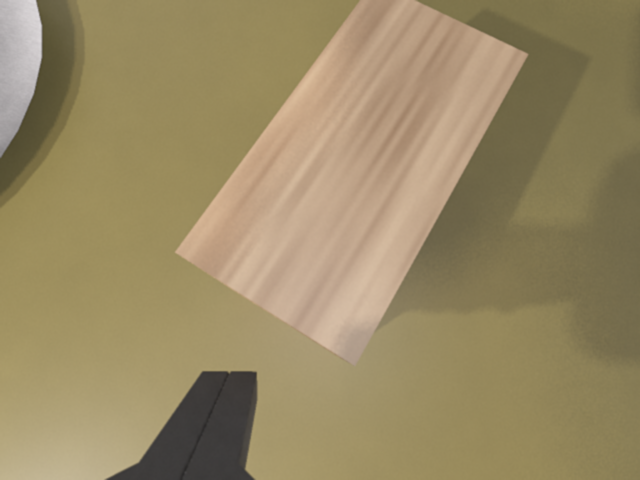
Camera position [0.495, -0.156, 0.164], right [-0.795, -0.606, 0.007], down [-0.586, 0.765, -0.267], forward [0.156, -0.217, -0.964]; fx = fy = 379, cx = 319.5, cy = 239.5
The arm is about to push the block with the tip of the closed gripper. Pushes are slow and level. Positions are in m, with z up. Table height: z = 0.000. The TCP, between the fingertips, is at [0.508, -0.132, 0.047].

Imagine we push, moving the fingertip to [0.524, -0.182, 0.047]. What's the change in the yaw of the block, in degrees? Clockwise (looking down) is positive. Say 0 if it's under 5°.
6
